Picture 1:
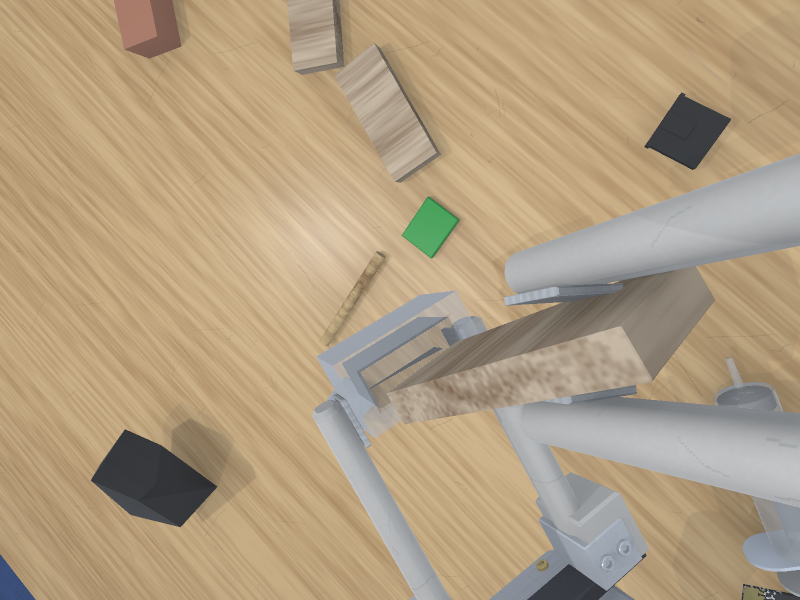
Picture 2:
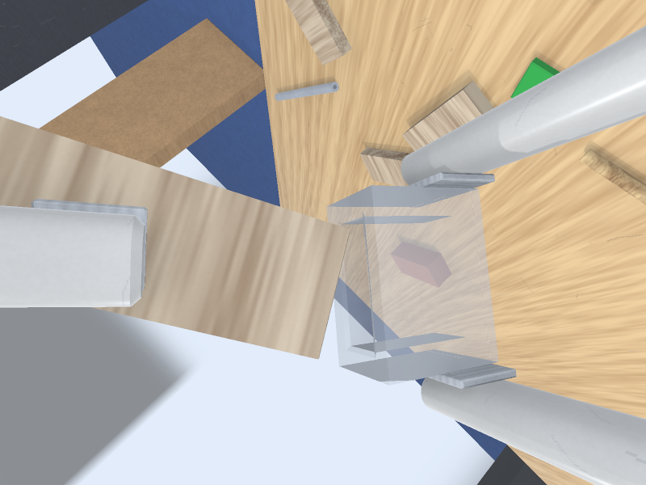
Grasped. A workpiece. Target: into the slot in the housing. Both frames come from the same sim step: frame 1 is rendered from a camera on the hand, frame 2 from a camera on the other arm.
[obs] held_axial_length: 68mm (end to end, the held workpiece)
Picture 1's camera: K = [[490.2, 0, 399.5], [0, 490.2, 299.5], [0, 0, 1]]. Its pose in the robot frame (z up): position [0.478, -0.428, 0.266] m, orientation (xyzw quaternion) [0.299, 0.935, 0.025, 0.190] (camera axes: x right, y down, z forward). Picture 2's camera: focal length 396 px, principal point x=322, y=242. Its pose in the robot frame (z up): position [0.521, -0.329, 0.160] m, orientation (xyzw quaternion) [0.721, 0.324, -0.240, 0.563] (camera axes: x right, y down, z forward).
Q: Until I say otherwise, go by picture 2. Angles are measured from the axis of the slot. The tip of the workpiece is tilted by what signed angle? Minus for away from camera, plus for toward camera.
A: +7°

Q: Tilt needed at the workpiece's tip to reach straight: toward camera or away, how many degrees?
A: Away, 7°

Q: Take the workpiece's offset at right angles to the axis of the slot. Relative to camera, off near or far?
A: Near

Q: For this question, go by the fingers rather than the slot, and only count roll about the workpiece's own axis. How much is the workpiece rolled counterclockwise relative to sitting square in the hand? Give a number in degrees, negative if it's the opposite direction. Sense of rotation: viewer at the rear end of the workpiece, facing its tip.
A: +24

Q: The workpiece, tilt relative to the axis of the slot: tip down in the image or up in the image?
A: down

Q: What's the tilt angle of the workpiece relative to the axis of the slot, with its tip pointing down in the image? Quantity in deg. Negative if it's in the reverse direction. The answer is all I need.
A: +20

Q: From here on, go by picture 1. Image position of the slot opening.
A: x=416, y=362

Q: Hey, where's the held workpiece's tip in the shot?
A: x=431, y=380

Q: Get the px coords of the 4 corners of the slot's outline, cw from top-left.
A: x=361, y=372, x=449, y=317, x=468, y=352, x=381, y=409

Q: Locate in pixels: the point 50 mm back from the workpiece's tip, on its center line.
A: x=582, y=337

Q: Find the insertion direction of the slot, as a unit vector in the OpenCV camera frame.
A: [-0.31, 0.03, 0.95]

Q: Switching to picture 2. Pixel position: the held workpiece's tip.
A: x=328, y=292

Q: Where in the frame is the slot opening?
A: x=353, y=284

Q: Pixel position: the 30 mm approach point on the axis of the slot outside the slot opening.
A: x=225, y=295

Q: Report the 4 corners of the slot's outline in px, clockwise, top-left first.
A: x=337, y=224, x=360, y=216, x=372, y=353, x=347, y=346

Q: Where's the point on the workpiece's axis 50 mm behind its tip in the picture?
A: x=82, y=224

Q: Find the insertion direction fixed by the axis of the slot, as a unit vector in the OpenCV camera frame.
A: [0.91, -0.03, 0.41]

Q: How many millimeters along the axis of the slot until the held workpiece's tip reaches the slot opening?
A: 8.6 mm

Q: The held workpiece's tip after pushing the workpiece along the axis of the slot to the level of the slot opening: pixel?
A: x=363, y=289

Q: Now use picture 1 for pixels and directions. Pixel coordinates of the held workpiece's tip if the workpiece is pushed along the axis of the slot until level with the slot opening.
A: x=420, y=377
